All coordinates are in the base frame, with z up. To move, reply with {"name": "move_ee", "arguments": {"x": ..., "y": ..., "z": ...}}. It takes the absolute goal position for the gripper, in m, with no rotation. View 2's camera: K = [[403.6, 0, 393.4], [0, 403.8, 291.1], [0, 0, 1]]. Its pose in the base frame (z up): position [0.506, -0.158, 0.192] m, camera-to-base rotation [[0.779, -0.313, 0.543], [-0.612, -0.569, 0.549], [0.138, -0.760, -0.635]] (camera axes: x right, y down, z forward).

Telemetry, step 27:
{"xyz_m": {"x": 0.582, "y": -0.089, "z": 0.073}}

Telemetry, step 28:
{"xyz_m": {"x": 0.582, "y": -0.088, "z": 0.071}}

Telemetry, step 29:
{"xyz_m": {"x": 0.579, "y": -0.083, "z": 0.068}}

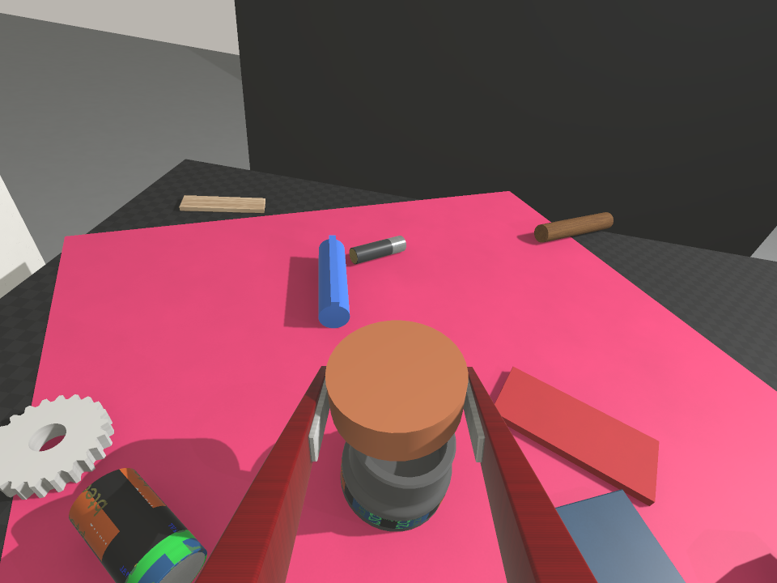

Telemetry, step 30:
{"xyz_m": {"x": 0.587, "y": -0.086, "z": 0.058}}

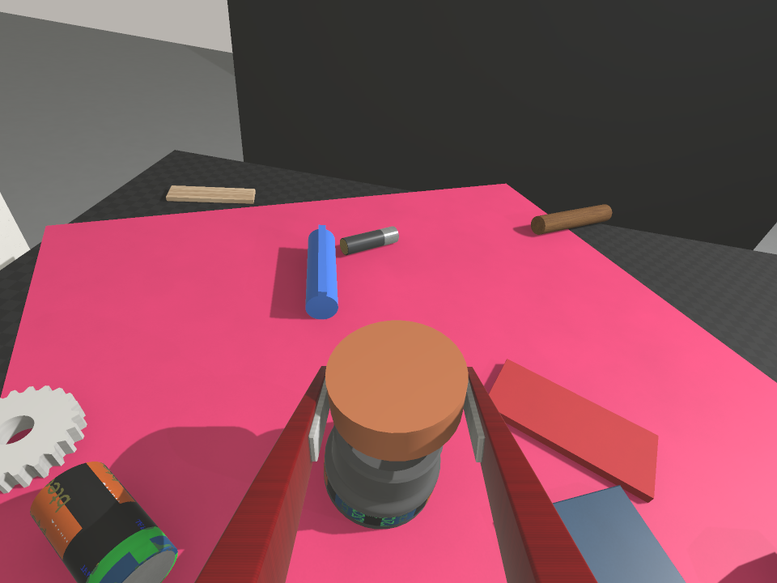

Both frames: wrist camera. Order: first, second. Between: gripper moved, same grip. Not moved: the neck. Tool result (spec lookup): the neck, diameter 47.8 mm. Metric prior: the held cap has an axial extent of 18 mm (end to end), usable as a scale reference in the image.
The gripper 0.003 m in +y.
{"name": "move_ee", "arguments": {"x": 0.587, "y": -0.083, "z": 0.058}}
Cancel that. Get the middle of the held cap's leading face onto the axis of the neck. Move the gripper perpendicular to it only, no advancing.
{"name": "move_ee", "arguments": {"x": 0.587, "y": -0.086, "z": 0.058}}
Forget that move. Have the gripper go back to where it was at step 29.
{"name": "move_ee", "arguments": {"x": 0.579, "y": -0.083, "z": 0.068}}
